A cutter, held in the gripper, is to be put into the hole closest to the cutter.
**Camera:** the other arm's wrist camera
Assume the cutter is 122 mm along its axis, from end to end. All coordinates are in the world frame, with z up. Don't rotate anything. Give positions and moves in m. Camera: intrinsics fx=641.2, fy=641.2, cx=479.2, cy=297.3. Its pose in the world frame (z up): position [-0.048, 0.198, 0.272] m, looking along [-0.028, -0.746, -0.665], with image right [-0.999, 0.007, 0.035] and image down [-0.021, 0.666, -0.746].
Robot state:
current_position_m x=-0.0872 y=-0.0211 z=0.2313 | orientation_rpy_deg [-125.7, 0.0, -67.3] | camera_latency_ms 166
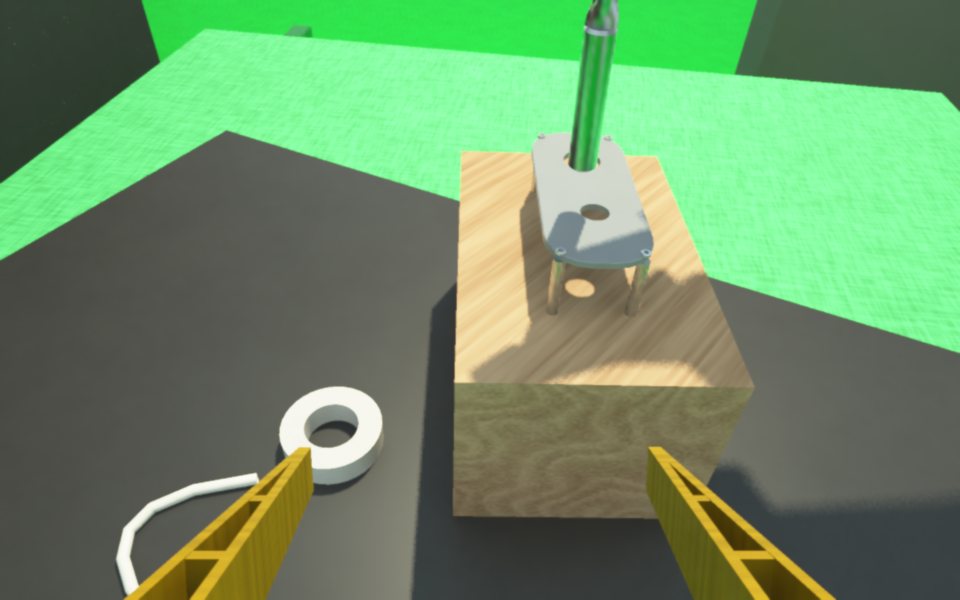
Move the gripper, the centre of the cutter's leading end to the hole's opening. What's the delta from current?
x=-0.0077 y=0.0035 z=-0.0191
